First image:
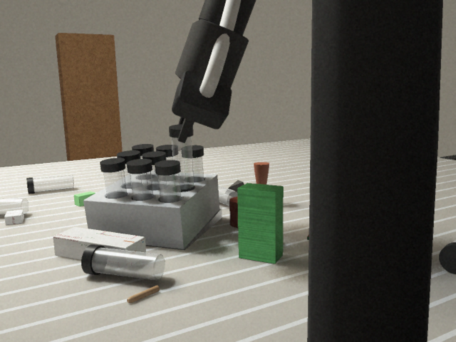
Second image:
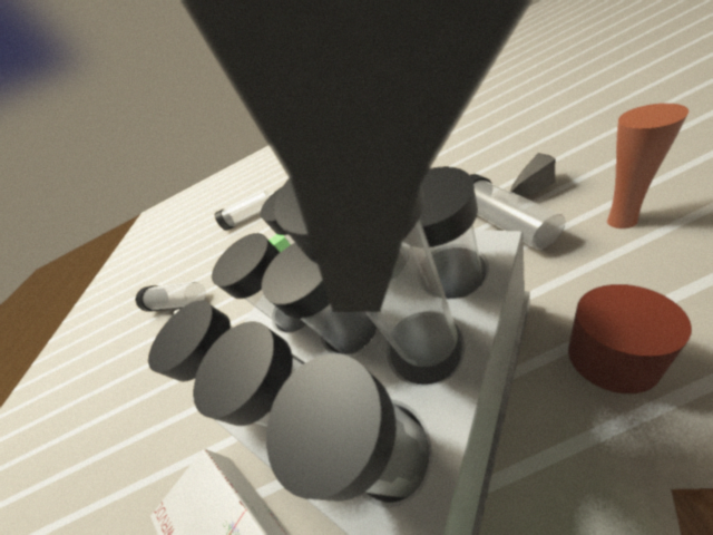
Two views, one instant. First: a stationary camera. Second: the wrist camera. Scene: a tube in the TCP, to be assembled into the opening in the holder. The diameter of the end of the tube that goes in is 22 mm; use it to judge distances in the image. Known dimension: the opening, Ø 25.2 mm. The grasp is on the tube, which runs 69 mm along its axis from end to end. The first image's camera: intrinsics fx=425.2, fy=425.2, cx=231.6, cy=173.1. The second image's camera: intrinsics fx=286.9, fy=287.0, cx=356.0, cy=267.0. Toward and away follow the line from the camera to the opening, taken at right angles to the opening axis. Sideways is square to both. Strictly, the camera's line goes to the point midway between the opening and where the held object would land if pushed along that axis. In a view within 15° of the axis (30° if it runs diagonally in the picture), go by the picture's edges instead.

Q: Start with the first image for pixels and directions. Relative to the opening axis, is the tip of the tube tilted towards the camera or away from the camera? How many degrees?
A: Away, 2°
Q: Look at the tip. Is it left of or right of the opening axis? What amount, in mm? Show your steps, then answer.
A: Tip at [184, 186], opening at [183, 188]
Gap along the axis ≈ 0.6 mm
Pushed straight in, it lands at [184, 187]
Its miss has a component of 0.9 px right
Scale that way ≈ 0.89 px/mm
Offset = 0.9 / 0.89 = 1.0 mm
=> Right, 1.0 mm
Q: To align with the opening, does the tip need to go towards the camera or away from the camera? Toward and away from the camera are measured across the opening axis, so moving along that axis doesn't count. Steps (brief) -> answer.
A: The first image: tip at [184, 186], opening at [183, 188]
The second image: tip at [424, 336], opening at [423, 346]
Let g be the gap along the axis, d the offset away from the first image's camera, and s the offset to the right in the first image
s ≈ 1.0 mm
In the first image it looks 1.7 mm out along the axis: 0.95 g + 0.32 d = 1.7
In the second image it looks 2.7 mm out along the axis: 0.45 g + 0.81 d - 0.37 s = 2.7
Solving: g = 0.6 mm, d = 3.4 mm
=> Towards
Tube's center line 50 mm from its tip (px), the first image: [181, 144]
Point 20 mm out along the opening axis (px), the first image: [182, 171]
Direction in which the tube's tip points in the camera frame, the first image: [0.02, 0.95, 0.33]
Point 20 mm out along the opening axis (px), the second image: [405, 319]
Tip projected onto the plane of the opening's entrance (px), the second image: [425, 336]
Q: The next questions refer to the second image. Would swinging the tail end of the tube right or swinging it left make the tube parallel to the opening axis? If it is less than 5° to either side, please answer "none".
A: none
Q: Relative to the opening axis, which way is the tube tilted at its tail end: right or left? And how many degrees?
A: Right, 1°
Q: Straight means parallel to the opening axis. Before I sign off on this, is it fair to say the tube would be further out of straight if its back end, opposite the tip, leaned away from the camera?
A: No
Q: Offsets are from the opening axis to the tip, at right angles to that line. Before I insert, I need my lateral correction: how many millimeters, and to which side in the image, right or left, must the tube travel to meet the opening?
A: 2.3 mm, left
